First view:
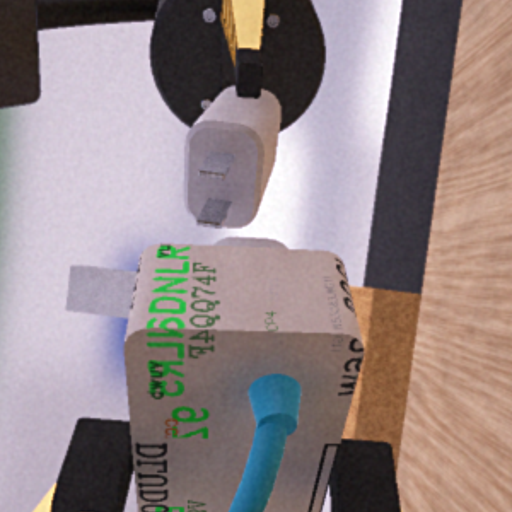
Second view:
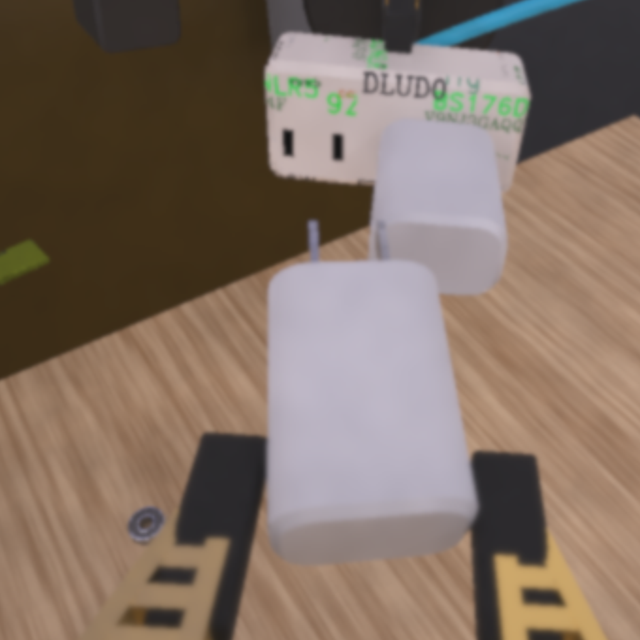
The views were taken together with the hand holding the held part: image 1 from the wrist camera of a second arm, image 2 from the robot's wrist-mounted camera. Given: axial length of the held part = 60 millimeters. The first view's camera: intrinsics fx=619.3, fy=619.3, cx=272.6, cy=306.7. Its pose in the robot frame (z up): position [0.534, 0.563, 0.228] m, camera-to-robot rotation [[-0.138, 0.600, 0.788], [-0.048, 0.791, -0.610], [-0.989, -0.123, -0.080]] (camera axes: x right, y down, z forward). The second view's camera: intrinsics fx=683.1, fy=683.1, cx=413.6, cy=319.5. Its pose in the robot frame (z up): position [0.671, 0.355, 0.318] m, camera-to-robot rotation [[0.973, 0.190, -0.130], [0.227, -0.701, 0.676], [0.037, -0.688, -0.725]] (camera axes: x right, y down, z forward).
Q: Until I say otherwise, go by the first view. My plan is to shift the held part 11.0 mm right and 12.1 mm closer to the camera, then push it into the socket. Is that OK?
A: Not yet. Swing the held part's rear end 10 deg left and 10 deg closer to the camera, pivoting on its leading end. Then make that move, and slide it straight in.

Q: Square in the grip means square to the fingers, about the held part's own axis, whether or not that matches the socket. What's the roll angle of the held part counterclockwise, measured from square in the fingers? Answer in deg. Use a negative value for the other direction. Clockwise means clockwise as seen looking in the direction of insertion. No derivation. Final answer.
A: -1

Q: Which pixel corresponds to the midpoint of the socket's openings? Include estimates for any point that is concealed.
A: [267, 298]

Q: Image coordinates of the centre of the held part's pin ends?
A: [209, 200]

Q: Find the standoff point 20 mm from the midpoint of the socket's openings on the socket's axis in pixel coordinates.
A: [262, 230]

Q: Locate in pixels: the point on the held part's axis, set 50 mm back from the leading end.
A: [242, 141]

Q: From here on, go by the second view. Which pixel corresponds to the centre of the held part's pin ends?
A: [346, 230]

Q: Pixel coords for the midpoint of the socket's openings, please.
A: [313, 145]

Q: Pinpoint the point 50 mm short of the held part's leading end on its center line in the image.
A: [368, 474]

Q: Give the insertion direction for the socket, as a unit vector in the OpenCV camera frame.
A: [0.01, -0.67, 0.74]

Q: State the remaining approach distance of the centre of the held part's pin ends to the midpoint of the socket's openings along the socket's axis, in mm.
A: 51.0 mm

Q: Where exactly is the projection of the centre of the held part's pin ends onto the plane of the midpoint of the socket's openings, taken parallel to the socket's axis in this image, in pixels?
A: [364, 112]

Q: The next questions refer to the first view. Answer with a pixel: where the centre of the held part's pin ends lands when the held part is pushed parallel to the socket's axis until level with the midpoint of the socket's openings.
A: [203, 351]
